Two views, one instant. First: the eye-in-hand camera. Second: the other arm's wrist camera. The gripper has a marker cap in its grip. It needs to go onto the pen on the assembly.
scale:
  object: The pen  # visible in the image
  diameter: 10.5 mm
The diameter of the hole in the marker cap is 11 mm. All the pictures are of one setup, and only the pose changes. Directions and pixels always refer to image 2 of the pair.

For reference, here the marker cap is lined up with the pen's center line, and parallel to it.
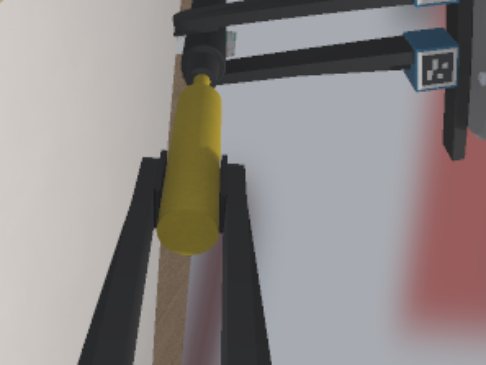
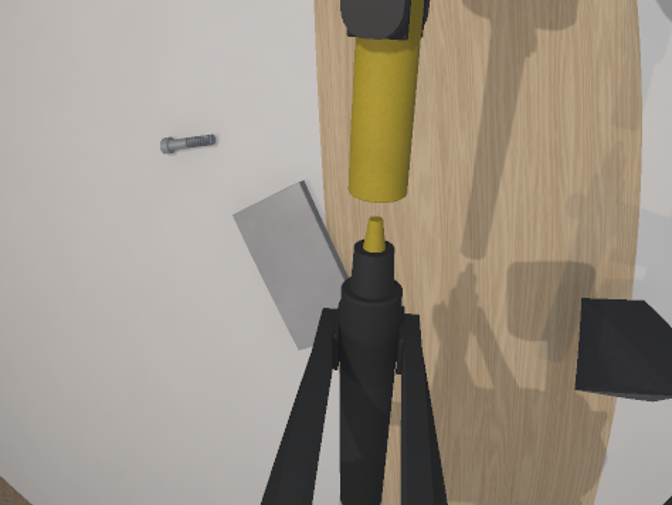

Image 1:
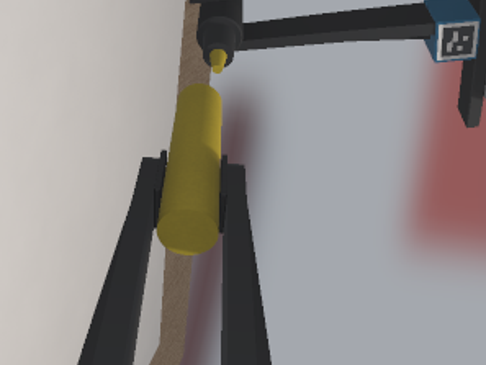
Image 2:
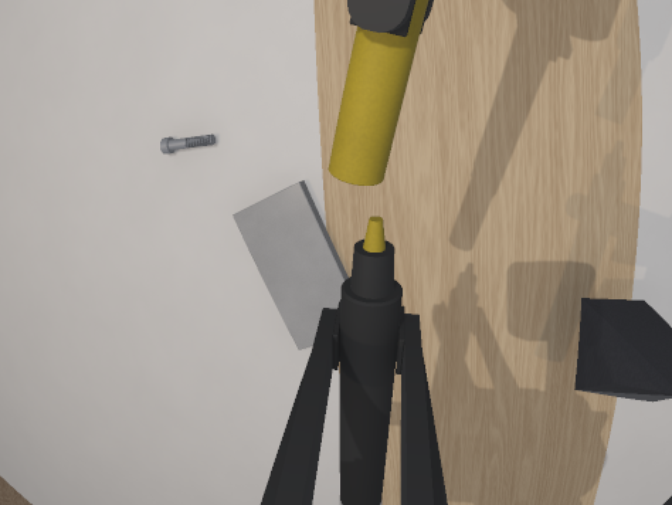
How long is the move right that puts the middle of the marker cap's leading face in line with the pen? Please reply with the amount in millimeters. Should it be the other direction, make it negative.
5

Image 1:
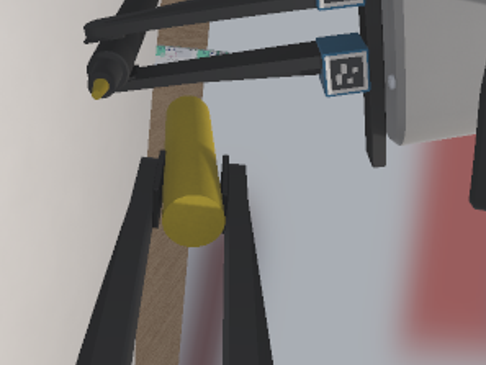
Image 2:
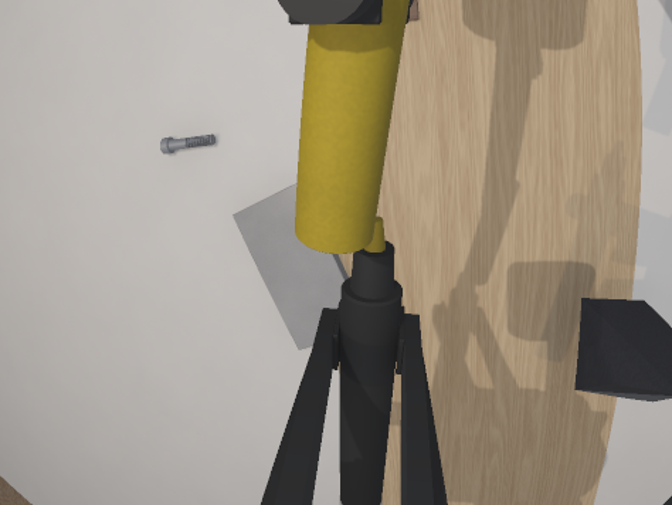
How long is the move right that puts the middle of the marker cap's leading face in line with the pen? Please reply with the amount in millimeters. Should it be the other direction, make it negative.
8

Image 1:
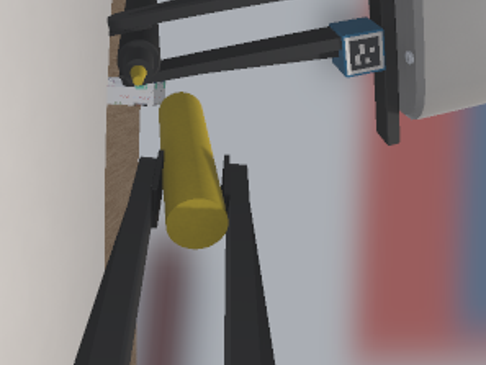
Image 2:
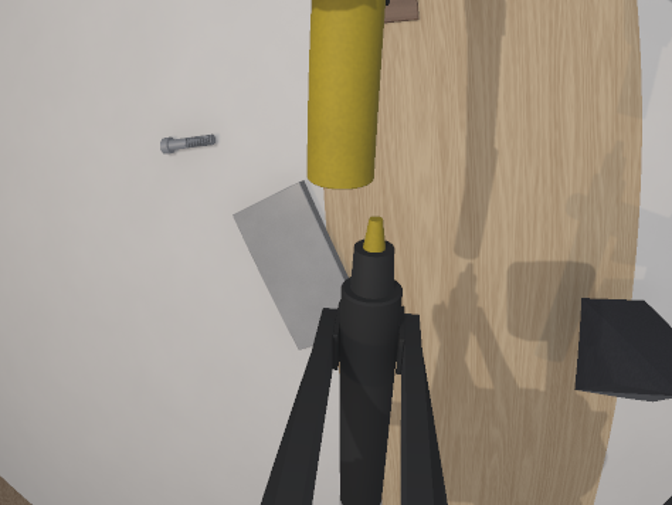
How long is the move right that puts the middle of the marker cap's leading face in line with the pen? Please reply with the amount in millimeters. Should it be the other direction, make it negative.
8

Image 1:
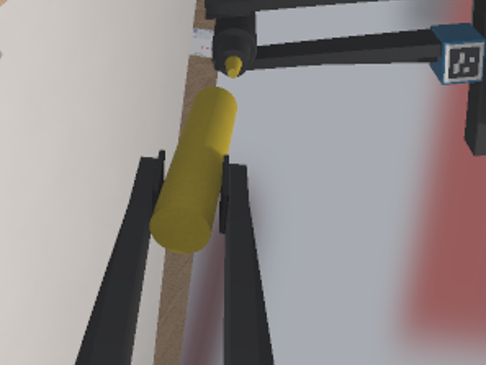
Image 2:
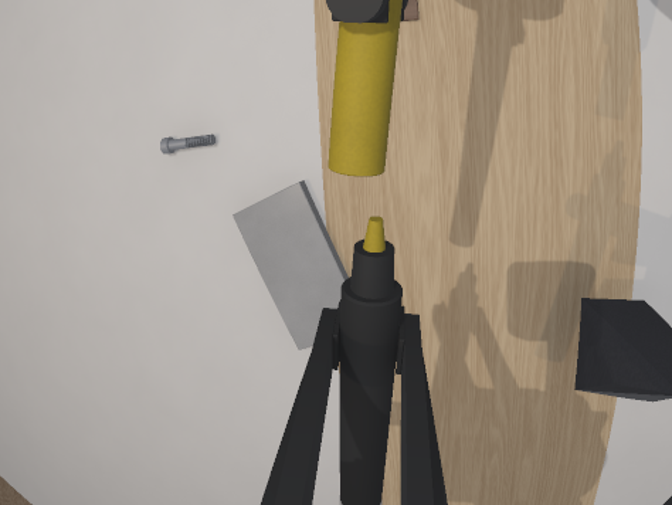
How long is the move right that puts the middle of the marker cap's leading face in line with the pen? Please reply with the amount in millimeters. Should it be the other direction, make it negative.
5
